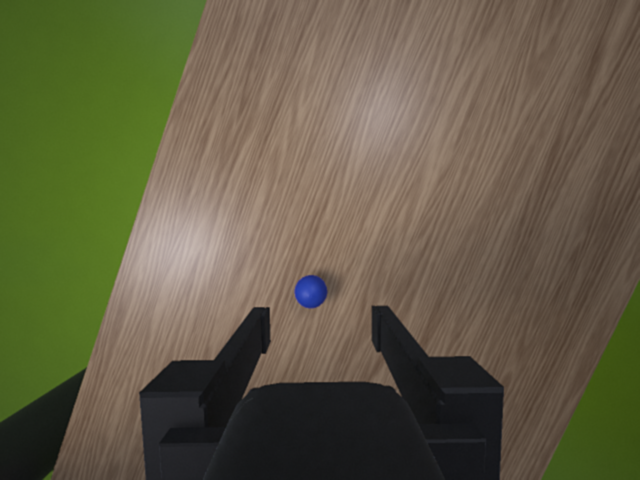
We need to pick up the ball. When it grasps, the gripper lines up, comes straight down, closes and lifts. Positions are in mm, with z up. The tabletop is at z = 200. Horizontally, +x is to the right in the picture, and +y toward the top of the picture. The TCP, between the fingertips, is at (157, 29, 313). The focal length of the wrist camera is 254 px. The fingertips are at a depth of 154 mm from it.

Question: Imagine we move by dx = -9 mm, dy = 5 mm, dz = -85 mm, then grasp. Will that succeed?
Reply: No.

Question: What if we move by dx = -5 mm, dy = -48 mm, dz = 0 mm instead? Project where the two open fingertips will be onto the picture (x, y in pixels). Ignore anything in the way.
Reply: (263, 399) and (361, 397)

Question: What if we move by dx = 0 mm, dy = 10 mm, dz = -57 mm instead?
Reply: (283, 284) and (357, 283)

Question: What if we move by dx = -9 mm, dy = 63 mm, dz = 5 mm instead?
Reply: (250, 220) and (358, 219)

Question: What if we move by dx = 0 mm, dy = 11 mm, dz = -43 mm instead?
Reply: (280, 286) and (360, 285)

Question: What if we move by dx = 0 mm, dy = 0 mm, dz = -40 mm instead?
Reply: (280, 302) and (360, 301)

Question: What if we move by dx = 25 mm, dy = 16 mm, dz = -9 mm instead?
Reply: (312, 293) and (408, 292)

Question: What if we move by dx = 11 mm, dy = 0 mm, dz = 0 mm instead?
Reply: (289, 324) and (390, 322)
